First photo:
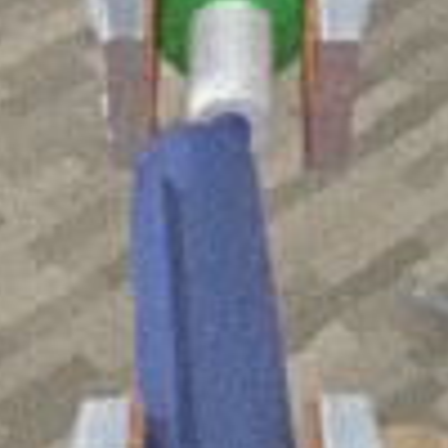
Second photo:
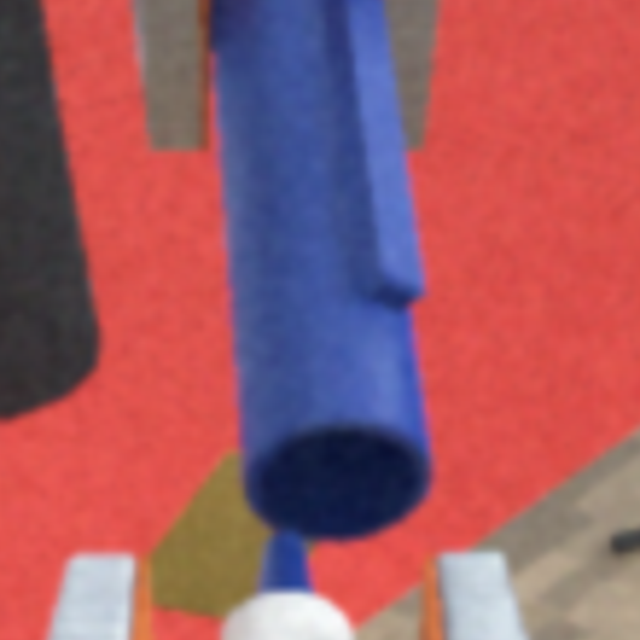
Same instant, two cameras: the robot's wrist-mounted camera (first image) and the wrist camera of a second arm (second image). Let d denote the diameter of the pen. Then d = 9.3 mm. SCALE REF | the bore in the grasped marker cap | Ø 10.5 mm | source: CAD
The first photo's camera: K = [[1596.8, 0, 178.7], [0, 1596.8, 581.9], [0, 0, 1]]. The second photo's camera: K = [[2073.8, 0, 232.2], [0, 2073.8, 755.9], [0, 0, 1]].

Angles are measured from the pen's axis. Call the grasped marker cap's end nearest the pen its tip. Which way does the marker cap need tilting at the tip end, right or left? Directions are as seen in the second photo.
Left
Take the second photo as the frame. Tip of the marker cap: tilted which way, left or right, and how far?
3° to the right
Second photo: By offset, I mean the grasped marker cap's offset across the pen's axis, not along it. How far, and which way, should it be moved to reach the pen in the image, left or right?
4 mm left
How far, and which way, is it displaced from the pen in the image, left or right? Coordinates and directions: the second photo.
4 mm right
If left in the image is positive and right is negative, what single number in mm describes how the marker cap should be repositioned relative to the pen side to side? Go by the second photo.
+4 mm
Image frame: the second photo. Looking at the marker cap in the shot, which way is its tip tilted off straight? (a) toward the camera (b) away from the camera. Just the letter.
b
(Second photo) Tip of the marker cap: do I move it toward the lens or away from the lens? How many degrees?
Toward the lens, 12°
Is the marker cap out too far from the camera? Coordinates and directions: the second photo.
No
